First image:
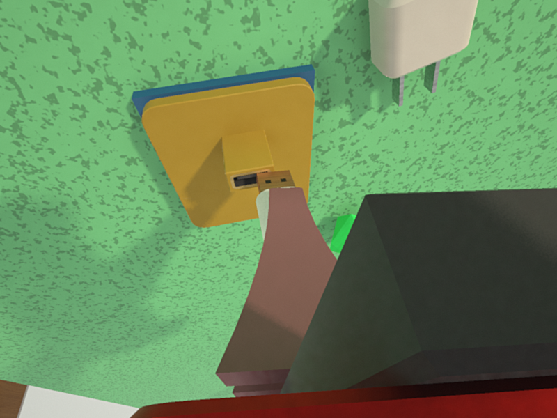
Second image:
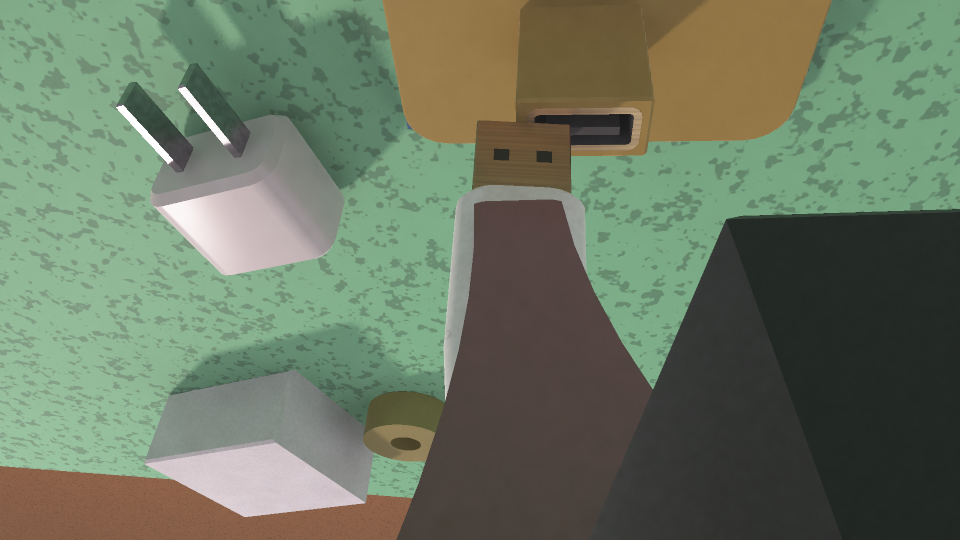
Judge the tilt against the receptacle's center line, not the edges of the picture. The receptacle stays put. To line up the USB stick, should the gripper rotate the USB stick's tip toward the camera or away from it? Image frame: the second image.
Rotate the tip 8° away from the camera.
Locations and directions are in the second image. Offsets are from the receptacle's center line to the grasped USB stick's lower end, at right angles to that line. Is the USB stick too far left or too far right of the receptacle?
left
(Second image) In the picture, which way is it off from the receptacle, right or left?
left
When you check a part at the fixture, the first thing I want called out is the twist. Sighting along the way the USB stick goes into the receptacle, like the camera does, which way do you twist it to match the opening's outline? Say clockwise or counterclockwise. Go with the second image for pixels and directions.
counterclockwise
